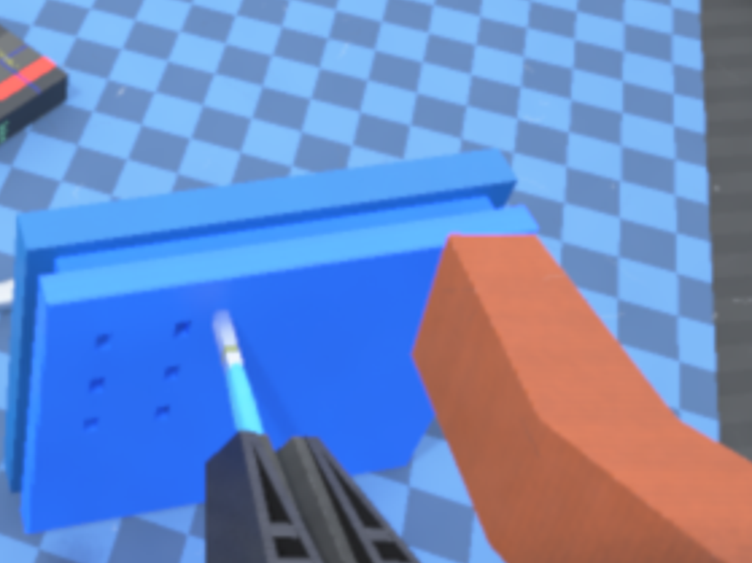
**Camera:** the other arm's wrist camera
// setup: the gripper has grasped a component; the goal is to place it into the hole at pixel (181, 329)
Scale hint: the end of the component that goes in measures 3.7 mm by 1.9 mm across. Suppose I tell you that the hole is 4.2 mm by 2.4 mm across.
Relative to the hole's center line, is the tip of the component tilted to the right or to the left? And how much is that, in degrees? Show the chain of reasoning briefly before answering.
Tip at [220, 316]
10 mm back along its center line: [234, 373]
If it were straight, that would be at [241, 372]
The difference has a component of 7.1 px to the left
At about 6.86 px/mm, that's 7.1 / 6.86 = 1.0 mm
Its tail end leans asin(1.0 / 10) = 6° that way, so its tip points to the right
Final answer: Right, 6°

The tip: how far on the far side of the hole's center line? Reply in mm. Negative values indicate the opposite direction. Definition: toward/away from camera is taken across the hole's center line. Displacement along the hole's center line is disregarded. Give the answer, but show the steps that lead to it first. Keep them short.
Tip at [220, 316], hole at [181, 329]
Gap along the axis ≈ 1.1 mm
Pushed straight in, it lands at [217, 311]
Its miss has a component of 5.6 px nearer to the camera
Scale that way ≈ 3.45 px/mm
Offset = 5.6 / 3.45 = 1.6 mm
Final answer: -1.6
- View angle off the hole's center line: 59°
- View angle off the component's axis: 58°
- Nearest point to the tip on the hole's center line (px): [183, 335]
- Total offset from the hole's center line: 6.4 mm
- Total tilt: 6°
